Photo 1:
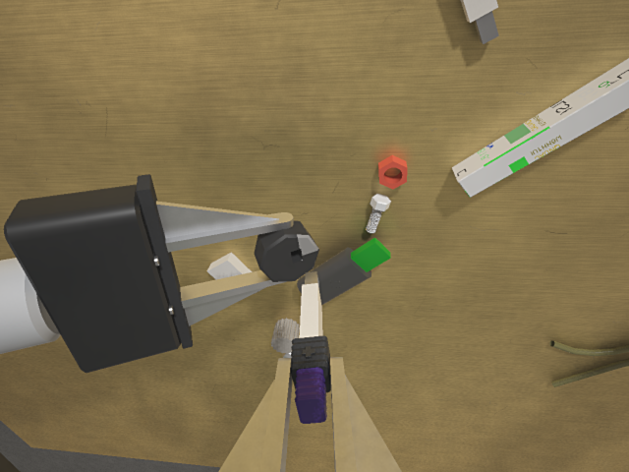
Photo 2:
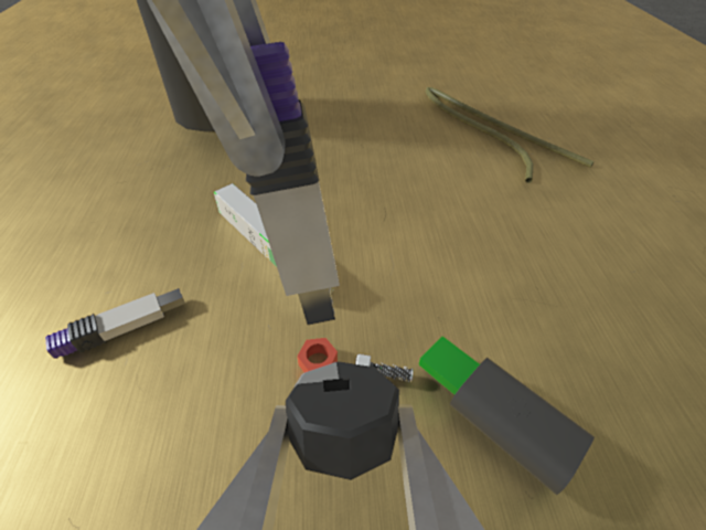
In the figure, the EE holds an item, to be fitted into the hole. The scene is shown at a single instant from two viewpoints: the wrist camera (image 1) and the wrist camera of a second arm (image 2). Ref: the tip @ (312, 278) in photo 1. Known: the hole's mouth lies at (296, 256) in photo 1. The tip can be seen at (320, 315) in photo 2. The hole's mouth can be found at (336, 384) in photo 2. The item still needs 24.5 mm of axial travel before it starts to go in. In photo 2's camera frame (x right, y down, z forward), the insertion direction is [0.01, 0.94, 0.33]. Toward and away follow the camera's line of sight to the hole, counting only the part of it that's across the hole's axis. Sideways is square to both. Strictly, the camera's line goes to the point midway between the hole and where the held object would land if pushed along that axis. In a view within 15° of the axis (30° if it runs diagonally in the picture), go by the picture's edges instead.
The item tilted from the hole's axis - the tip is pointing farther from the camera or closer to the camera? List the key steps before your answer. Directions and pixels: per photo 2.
If it were straight, the item would be seen about 62° from end-on
It's seen about 43° from end-on
Its tail end leans 62 - 43 = 19° closer to the camera, so its tip points farther from the camera
=> Farther
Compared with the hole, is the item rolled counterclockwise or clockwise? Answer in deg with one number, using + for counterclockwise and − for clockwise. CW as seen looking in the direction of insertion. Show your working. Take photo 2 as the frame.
Across its tip, its midline runs from (307, 318) to (334, 312)
Matched to the hole, that would run from (307, 318) to (334, 312)
So it's rolled about 0°
=> 0
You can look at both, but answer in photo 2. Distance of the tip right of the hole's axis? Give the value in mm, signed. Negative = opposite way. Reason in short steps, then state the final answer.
Tip at (320, 315), hole at (336, 384)
Gap along the axis ≈ 24.5 mm
Pushed straight in, it lands at (323, 384)
Its miss has a component of 13.1 px left
Scale that way ≈ 3.16 px/mm
Offset = 13.1 / 3.16 = 4.1 mm
=> -4.1
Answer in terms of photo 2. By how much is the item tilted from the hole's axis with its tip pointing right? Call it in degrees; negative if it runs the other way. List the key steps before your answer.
Tip at (320, 315)
30 mm back along its center line: (299, 235)
If it were straight, that would be at (316, 217)
The difference has a component of 15.7 px left
At about 3.84 px/mm, that's 15.7 / 3.84 = 4.1 mm
Its tail end leans asin(4.1 / 30) = 8° that way, so its tip points right
=> 8
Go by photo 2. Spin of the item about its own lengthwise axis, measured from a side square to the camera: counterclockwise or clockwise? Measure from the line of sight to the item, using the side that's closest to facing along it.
Clockwise
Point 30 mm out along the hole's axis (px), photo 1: (315, 292)
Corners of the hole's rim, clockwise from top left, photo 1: (290, 252), (301, 248), (303, 260), (292, 263)
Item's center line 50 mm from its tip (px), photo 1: (311, 356)
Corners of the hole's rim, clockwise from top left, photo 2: (322, 379), (349, 377), (351, 389), (323, 392)
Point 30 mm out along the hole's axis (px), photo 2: (334, 298)
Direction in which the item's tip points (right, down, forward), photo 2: [0.12, 0.76, 0.64]
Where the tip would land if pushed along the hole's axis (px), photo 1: (297, 250)
